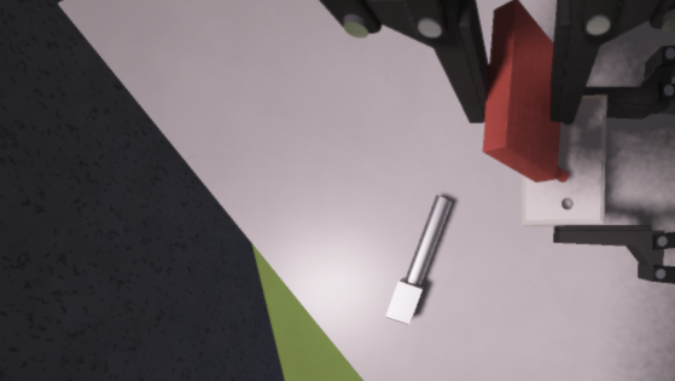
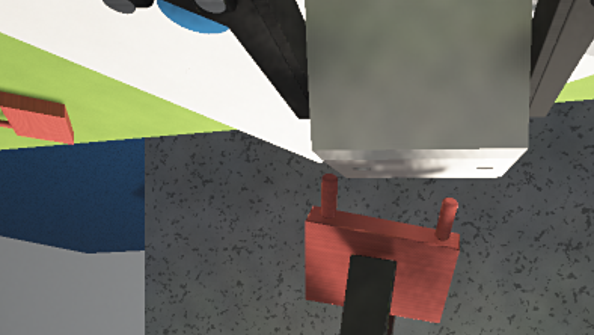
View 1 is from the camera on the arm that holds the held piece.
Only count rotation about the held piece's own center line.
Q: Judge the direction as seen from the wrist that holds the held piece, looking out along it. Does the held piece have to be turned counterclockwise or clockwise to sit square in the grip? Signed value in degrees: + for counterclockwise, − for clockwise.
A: 5
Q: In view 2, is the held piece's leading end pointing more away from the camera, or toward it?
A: Toward
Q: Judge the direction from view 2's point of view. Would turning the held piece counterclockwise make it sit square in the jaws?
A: No
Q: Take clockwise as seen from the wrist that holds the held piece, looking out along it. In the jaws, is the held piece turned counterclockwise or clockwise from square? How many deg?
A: Clockwise, 5°
